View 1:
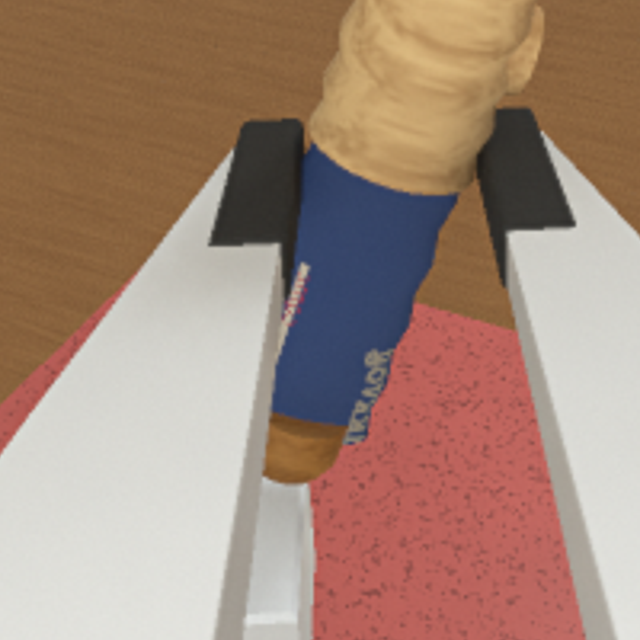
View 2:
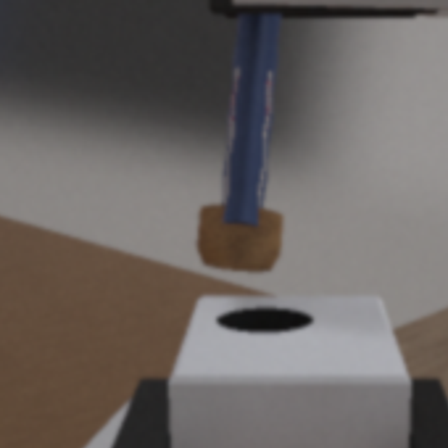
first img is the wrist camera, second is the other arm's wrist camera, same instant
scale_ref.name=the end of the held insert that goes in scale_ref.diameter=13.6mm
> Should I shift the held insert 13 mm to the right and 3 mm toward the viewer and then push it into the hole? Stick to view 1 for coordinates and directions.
No. That move goes the wrong way. Tilt the held insert's back end 19° to the left and 8° away from the viewer, pivoting on its tip. Move the held insert 13 mm to the left and 3 mm toward the viewer. Then slide it straight in.

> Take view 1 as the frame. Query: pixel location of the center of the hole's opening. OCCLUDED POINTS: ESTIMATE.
[185, 517]

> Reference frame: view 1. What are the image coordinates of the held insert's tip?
[283, 454]

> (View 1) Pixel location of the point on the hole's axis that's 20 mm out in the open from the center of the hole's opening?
[169, 382]

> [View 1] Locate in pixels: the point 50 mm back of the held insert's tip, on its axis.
[400, 126]

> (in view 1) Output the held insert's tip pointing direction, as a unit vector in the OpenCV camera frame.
[-0.31, 0.88, 0.35]

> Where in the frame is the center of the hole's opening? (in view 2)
[264, 319]

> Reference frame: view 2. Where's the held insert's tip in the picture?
[237, 266]

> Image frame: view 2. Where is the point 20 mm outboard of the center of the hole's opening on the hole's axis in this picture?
[263, 185]

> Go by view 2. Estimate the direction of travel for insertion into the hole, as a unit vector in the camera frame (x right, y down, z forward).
[0.00, 0.96, 0.29]

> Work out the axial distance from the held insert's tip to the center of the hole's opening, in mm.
5 mm

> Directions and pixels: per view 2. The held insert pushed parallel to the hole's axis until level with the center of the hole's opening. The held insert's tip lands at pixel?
[237, 298]

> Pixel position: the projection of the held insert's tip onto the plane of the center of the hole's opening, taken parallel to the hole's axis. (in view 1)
[286, 487]
